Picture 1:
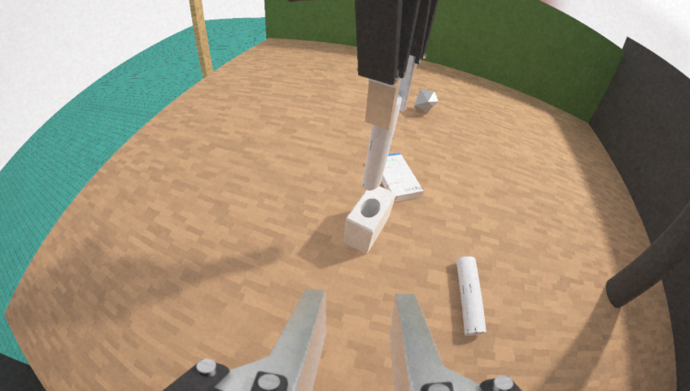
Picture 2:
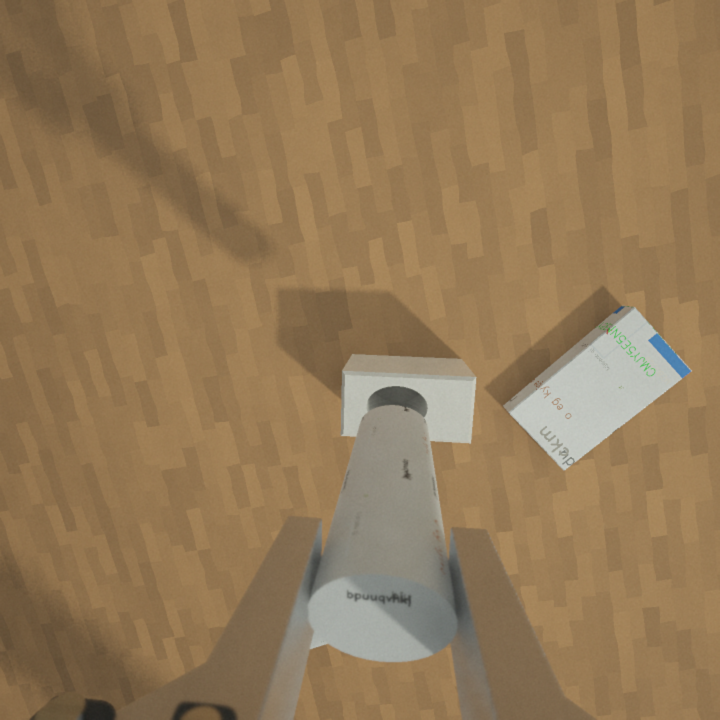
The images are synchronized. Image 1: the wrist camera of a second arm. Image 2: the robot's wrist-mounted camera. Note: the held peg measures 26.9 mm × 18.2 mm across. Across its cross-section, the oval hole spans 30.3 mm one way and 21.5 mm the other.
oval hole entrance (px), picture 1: (370, 207)
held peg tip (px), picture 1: (371, 181)
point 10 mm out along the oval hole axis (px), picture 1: (371, 202)
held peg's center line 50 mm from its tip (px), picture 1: (380, 143)
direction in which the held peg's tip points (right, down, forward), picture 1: [-0.08, 0.63, 0.77]
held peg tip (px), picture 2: (393, 427)
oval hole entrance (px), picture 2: (396, 407)
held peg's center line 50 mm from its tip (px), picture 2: (389, 489)
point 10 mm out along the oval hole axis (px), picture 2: (396, 413)
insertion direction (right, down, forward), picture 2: [0.09, -0.18, 0.98]
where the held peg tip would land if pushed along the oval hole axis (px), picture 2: (394, 398)
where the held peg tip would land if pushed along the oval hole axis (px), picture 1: (366, 206)
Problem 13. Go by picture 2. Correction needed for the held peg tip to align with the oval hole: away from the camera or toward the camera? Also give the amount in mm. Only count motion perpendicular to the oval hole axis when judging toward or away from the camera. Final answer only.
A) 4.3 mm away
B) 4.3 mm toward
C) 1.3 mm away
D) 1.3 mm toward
A
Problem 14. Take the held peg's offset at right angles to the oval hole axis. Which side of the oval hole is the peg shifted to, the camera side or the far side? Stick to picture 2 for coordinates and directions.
The camera side, 4.3 mm.
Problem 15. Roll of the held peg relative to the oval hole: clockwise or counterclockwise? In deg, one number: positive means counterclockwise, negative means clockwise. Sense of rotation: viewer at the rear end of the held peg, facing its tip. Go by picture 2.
0
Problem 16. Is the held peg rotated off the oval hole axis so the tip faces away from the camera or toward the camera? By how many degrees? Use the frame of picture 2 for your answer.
toward, 1°
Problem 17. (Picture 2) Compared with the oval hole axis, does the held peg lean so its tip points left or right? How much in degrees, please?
right, 1°
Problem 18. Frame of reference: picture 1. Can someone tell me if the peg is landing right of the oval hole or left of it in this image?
It's landing left of it.
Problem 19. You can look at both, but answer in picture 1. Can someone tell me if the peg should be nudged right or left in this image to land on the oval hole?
It should be nudged right.
